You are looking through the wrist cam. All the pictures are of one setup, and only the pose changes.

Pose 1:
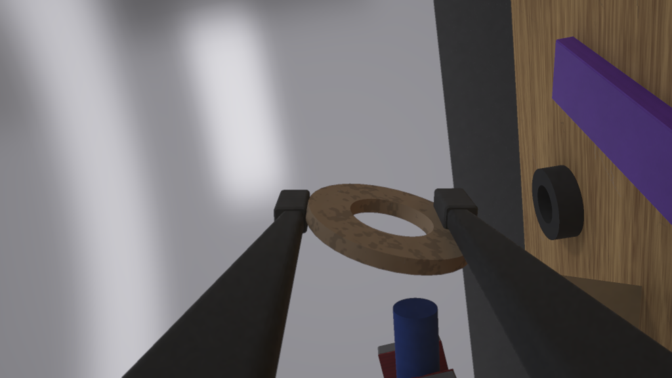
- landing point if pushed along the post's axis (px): (392,308)

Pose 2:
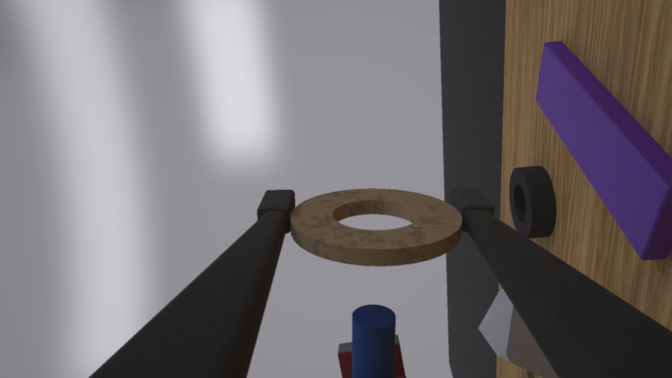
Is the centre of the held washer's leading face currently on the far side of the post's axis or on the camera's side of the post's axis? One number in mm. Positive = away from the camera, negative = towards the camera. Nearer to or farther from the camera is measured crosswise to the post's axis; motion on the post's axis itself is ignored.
0.0
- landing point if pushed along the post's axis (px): (373,315)

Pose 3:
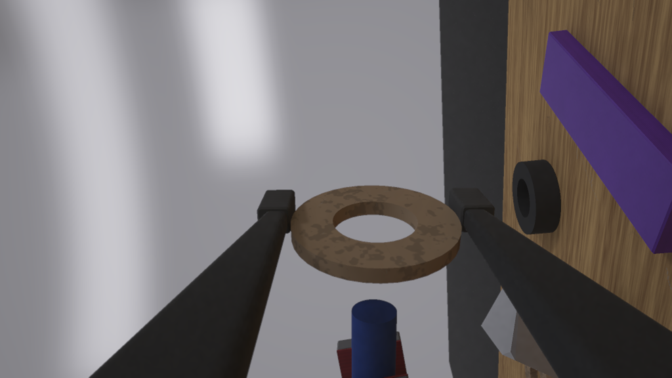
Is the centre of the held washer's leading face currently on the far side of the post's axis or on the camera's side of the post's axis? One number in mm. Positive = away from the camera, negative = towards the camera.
5.7
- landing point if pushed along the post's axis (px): (373,300)

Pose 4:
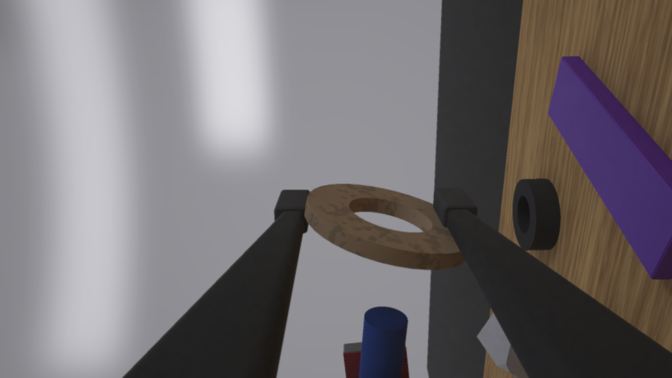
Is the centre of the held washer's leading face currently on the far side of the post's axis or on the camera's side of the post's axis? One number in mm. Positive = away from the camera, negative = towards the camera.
0.6
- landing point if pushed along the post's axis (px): (378,316)

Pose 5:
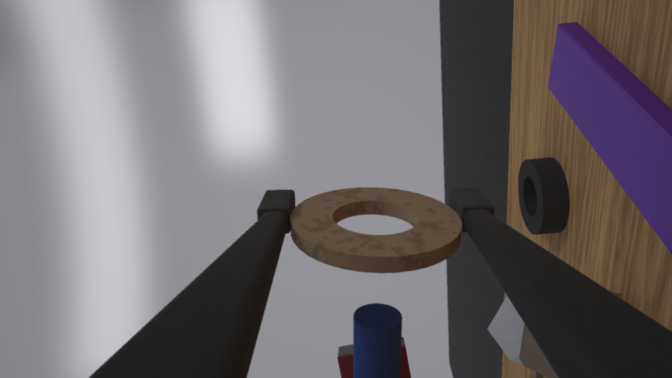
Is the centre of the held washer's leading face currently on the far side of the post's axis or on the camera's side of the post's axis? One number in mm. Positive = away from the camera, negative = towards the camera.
13.4
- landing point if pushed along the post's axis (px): (373,291)

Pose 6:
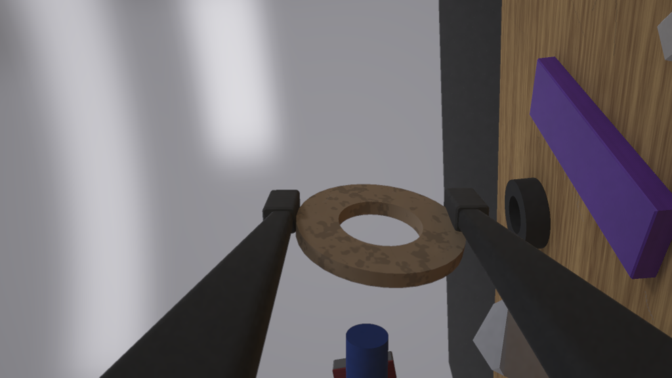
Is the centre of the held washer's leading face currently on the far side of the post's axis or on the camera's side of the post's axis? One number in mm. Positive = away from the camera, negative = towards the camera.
0.3
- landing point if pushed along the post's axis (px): (377,335)

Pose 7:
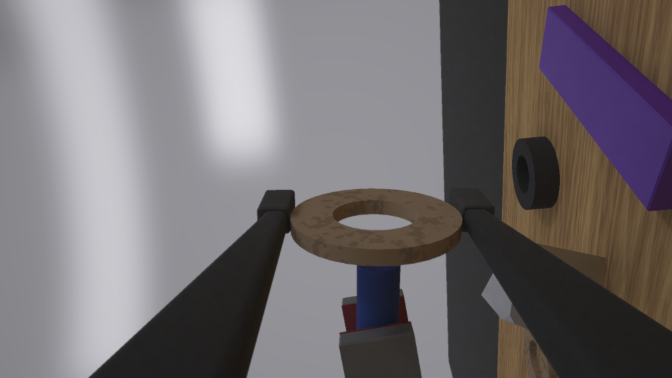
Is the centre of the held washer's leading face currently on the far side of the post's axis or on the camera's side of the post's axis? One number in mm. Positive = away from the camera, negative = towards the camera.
-4.3
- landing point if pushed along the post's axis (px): (374,267)

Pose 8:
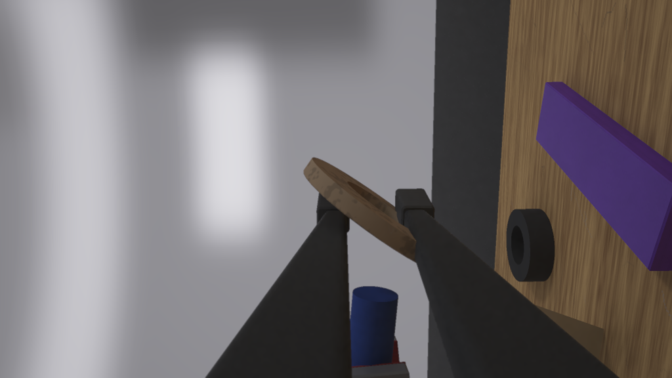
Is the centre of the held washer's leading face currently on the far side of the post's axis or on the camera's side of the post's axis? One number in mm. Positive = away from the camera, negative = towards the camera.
0.2
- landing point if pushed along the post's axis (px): (366,292)
